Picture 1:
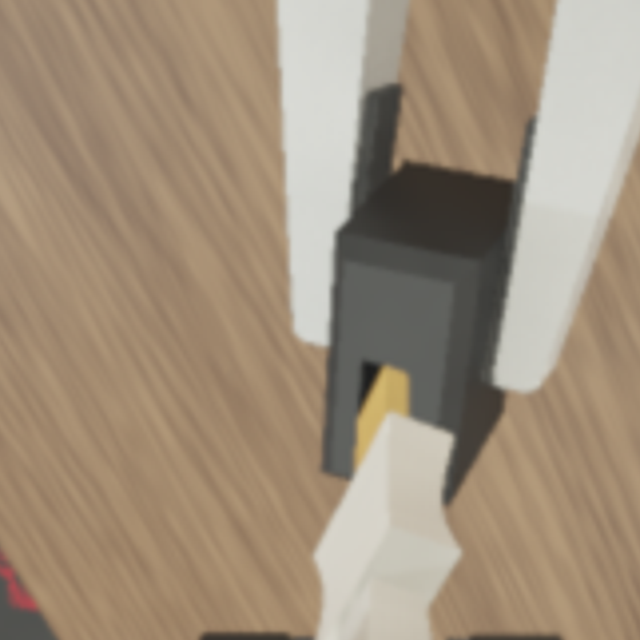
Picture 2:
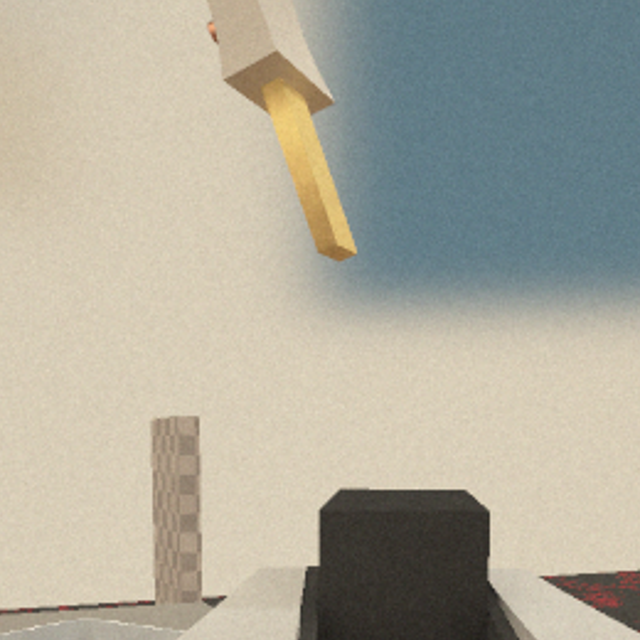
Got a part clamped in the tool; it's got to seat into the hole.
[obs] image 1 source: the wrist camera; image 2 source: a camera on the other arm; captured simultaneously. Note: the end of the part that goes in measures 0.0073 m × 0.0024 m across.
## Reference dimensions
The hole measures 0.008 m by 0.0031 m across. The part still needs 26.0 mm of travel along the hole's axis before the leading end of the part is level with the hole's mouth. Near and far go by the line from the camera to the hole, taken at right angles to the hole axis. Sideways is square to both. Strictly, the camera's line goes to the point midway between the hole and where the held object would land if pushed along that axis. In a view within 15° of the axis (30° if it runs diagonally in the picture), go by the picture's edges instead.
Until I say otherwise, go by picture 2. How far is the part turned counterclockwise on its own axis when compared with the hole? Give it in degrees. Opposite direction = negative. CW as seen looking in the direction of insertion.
-20
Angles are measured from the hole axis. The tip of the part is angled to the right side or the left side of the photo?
It is angled to the right side.
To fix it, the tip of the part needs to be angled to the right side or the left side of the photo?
It needs to be angled to the left side.
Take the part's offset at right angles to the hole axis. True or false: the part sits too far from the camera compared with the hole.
False
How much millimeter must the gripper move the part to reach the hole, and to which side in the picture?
8.9 mm to the right
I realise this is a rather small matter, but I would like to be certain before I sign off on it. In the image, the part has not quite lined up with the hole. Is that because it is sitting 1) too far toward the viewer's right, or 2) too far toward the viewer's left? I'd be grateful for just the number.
2
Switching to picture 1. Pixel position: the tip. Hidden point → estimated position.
(381, 396)
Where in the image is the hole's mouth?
(371, 390)
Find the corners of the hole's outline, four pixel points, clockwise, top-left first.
(362, 360), (384, 365), (379, 420), (358, 414)
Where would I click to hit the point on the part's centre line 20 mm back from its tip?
(381, 508)
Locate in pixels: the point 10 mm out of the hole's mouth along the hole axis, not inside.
(343, 427)
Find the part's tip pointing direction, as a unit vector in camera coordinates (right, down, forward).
[0.04, -0.64, 0.77]
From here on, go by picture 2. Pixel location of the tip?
(338, 253)
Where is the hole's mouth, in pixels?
(411, 491)
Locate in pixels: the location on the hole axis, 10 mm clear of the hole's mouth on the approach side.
(412, 413)
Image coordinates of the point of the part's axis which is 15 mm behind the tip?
(293, 122)
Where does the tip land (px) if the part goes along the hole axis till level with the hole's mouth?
(337, 489)
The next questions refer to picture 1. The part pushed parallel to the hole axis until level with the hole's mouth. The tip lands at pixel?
(455, 296)
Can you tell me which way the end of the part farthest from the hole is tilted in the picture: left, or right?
Right
